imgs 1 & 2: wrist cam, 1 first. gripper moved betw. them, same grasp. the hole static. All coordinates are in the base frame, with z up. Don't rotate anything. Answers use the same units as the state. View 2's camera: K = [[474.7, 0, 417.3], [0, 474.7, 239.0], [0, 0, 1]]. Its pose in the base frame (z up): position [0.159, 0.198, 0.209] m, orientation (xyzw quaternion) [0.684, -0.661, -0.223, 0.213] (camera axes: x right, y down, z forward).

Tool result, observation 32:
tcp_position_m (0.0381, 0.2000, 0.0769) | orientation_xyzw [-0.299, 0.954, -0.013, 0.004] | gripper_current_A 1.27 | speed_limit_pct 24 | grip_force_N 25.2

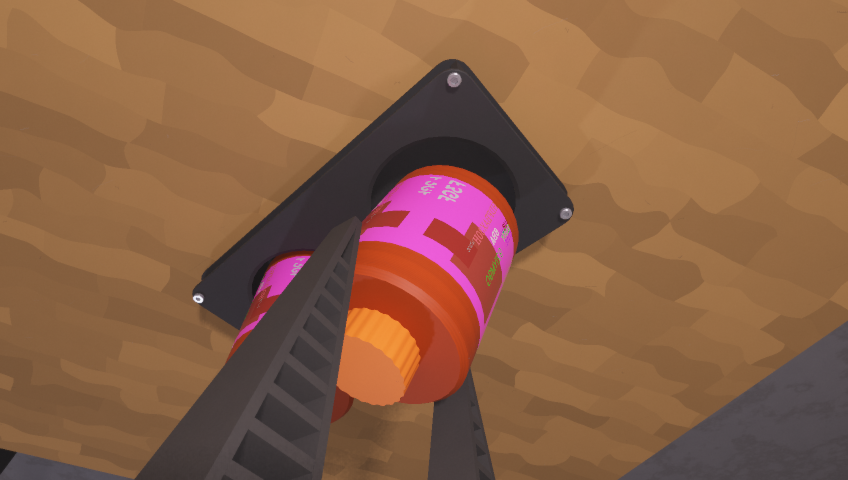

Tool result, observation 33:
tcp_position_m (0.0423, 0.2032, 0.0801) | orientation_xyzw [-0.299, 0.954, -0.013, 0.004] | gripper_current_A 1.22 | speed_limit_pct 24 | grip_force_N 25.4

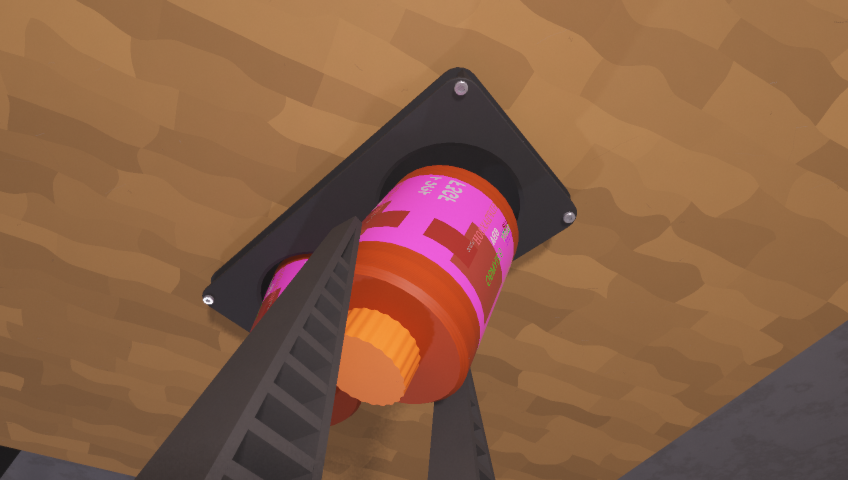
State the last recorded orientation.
[-0.299, 0.954, -0.013, 0.004]
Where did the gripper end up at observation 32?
(0.0381, 0.2000, 0.0769)
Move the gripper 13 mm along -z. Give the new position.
(0.0423, 0.2032, 0.0671)
